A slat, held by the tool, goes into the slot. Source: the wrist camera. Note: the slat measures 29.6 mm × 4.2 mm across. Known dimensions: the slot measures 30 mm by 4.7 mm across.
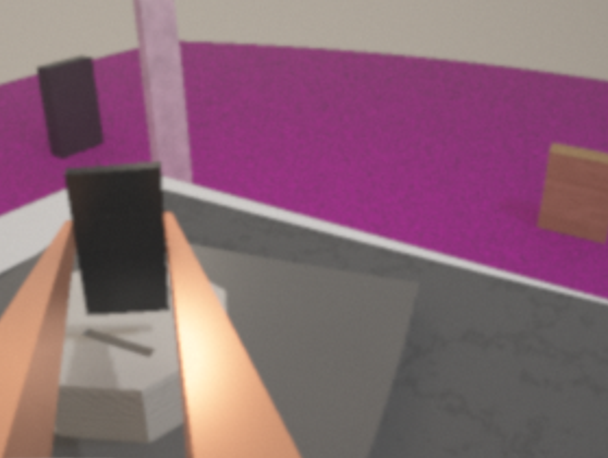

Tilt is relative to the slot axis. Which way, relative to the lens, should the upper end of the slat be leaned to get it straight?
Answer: Away from the lens
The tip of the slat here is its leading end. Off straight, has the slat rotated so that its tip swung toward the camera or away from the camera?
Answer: Away from the camera
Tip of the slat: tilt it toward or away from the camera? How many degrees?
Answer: Toward, 6°
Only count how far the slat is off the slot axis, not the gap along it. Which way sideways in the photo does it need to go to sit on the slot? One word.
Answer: left
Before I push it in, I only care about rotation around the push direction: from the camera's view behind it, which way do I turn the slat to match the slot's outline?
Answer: Clockwise
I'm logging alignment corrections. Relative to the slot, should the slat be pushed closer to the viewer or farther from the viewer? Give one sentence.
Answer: It should be pushed closer to the viewer.
